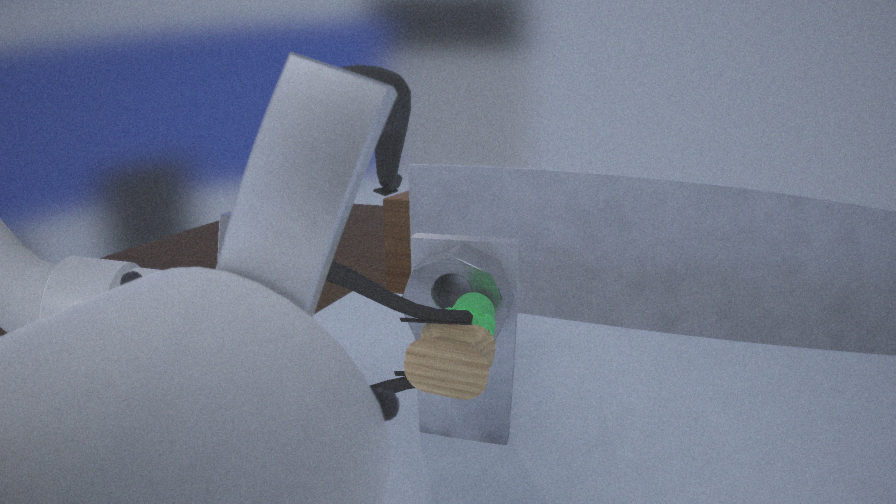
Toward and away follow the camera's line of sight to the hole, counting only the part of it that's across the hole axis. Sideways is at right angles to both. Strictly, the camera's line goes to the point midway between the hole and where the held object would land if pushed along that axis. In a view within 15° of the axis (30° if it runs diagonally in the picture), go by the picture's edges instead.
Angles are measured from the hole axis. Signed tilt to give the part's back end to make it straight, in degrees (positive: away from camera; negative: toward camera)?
+6°

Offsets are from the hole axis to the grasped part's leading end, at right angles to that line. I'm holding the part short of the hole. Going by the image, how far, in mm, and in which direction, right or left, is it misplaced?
18.2 mm, right

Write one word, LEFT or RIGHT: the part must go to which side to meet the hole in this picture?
LEFT

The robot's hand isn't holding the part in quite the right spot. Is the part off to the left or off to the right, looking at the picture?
It's off to the right.
